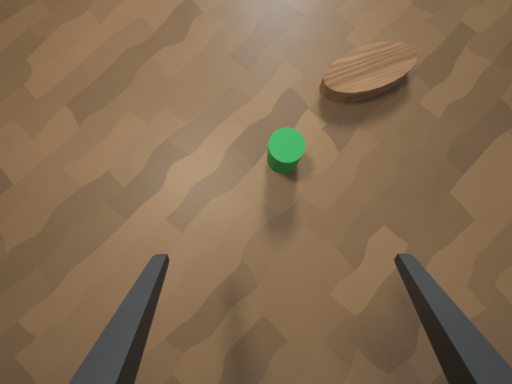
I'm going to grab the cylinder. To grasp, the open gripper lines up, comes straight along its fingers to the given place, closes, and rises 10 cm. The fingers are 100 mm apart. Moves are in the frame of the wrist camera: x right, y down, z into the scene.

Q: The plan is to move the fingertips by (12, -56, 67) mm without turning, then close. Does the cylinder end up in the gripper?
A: Yes.

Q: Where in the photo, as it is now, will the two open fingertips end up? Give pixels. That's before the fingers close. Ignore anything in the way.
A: (218, 153) and (357, 152)

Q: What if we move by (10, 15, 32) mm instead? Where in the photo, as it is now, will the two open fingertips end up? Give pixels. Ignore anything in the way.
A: (206, 268) and (380, 268)

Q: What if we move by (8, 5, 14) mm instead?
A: (193, 259) and (394, 259)

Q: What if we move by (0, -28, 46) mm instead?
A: (194, 193) and (353, 192)

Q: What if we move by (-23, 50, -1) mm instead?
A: (115, 371) and (344, 372)

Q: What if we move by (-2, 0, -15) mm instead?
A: (150, 268) and (414, 268)

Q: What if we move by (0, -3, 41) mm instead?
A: (192, 233) and (356, 233)
